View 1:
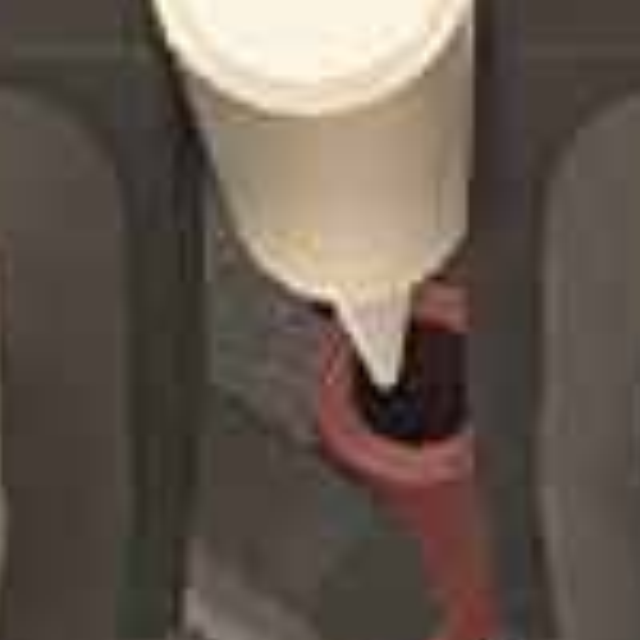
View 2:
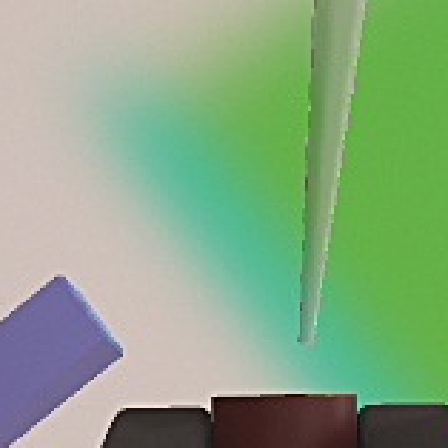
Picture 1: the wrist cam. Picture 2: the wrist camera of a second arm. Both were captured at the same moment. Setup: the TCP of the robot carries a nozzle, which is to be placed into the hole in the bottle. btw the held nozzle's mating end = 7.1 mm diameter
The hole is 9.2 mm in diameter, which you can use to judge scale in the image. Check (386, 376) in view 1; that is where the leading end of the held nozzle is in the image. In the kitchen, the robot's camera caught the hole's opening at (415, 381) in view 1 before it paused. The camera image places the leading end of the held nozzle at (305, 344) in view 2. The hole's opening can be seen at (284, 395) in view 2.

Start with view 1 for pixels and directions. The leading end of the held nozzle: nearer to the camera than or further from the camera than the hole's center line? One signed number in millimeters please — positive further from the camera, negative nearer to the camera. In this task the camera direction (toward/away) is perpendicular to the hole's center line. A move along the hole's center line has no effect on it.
-1.3
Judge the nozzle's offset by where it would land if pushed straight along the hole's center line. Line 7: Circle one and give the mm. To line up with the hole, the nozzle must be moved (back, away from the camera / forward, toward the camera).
Back, away from the camera, 1.3 mm
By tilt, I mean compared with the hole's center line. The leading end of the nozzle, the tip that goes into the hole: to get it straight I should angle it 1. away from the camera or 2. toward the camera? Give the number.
2
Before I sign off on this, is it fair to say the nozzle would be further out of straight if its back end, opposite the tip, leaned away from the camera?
No
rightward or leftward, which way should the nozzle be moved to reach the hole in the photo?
rightward
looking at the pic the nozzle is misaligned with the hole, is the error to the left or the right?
to the left
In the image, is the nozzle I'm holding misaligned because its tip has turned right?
Yes
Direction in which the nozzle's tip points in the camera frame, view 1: [0.05, 0.30, 0.95]
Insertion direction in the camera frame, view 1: [0.01, 0.40, 0.92]
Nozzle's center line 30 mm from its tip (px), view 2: (334, 47)
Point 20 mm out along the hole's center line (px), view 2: (281, 192)
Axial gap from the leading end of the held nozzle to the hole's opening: 5.0 mm
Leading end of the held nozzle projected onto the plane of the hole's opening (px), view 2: (306, 395)
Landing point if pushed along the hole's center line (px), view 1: (385, 397)
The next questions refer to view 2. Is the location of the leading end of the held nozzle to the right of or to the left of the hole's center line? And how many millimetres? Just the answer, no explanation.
Right, 2.2 mm
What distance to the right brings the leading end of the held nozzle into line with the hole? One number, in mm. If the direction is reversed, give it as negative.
-2.2
